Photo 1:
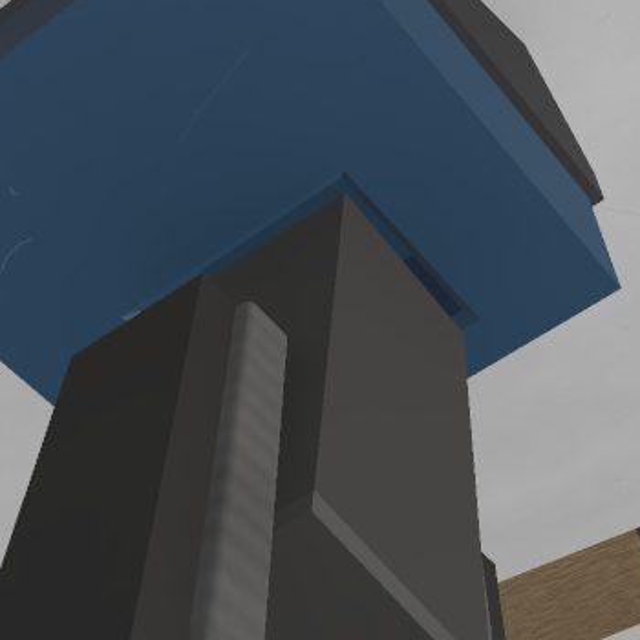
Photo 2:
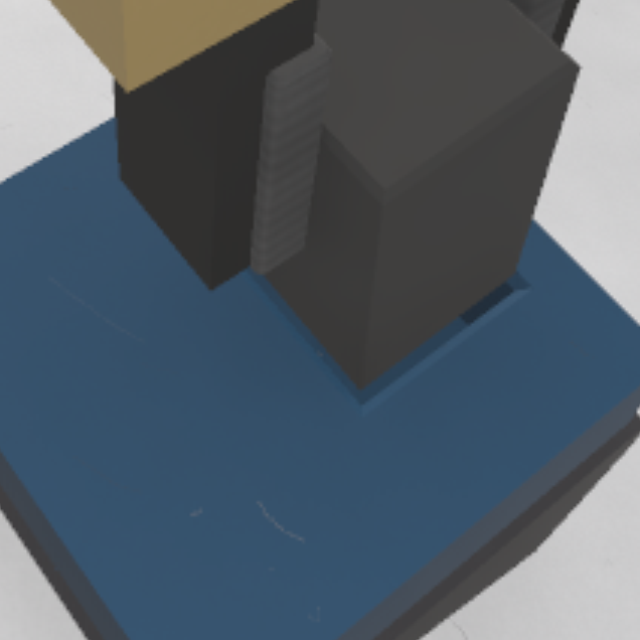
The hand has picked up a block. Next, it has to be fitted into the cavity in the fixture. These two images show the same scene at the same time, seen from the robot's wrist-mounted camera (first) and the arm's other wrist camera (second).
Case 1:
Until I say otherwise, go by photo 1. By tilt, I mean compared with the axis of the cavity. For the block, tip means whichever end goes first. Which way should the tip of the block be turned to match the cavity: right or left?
Left
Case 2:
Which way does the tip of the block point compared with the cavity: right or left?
Right
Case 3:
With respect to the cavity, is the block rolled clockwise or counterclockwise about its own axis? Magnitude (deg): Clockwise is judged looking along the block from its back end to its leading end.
clockwise, 1°
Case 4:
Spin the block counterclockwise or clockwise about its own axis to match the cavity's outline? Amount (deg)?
counterclockwise, 1°
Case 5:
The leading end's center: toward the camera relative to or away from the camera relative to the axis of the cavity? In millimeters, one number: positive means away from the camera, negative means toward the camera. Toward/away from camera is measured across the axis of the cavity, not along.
-0.2
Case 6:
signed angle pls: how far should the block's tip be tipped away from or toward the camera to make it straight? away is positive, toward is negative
-4°
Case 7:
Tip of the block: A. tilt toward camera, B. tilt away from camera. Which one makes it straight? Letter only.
A
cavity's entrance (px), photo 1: (301, 318)
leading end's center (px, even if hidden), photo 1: (303, 322)
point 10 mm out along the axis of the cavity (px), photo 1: (297, 380)
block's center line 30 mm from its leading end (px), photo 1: (273, 532)
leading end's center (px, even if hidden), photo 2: (355, 240)
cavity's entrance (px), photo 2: (355, 246)
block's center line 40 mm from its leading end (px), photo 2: (372, 43)
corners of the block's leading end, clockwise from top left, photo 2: (211, 206), (349, 113), (503, 276), (360, 384)
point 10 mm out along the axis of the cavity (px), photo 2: (364, 202)
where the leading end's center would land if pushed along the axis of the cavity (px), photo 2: (354, 244)
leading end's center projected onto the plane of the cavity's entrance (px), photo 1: (303, 316)
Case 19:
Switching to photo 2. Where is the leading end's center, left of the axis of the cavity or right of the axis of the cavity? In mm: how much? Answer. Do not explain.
left, 0.2 mm
